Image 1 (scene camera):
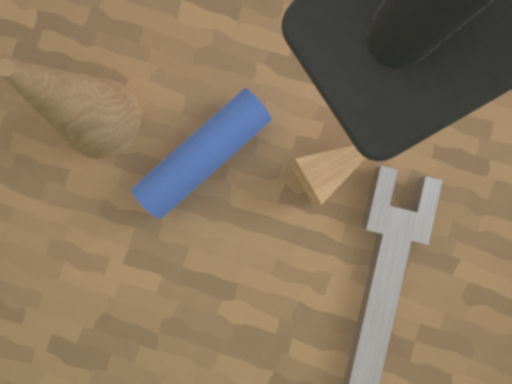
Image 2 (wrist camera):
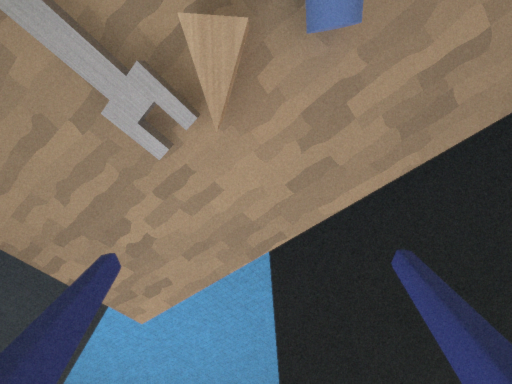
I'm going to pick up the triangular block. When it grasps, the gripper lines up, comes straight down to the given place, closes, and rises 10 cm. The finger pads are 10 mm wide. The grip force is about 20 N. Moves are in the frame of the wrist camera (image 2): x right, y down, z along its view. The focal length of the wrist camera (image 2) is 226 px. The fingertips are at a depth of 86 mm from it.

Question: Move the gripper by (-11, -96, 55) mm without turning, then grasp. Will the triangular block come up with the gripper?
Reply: Yes.

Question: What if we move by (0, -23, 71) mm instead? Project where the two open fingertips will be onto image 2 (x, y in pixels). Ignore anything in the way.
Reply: (180, 196) and (331, 194)
